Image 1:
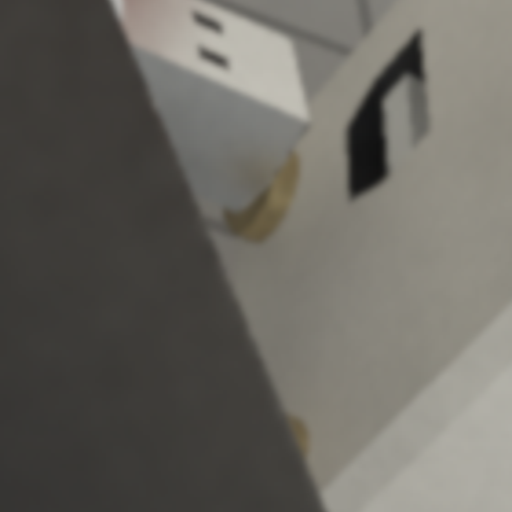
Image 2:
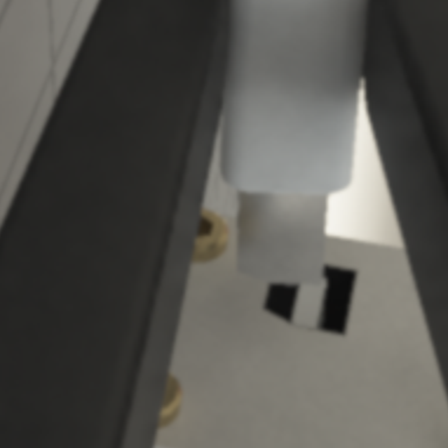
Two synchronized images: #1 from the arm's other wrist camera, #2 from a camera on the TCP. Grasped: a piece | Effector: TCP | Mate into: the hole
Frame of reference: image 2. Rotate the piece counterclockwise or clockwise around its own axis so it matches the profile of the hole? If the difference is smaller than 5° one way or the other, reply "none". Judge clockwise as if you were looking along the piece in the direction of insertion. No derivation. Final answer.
Clockwise

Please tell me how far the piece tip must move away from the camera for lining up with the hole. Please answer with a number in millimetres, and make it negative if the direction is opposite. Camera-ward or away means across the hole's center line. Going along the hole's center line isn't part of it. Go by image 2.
1

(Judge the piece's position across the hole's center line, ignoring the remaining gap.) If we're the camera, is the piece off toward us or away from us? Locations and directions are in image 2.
toward us
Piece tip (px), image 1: (269, 133)
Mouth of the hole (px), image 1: (385, 121)
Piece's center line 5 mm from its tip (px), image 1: (187, 97)
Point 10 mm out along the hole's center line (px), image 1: (225, 47)
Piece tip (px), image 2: (278, 252)
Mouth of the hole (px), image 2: (309, 294)
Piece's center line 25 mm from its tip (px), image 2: (292, 21)
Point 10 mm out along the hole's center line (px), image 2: (318, 210)
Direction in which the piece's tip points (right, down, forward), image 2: [0.00, 0.86, 0.52]
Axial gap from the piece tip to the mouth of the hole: 5 mm
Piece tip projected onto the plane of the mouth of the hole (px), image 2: (274, 297)
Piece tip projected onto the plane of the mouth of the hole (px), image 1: (355, 172)

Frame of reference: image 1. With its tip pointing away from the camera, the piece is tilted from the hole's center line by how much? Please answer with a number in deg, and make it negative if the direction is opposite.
-0.6

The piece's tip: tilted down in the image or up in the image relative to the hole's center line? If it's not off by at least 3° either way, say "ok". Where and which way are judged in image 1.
ok
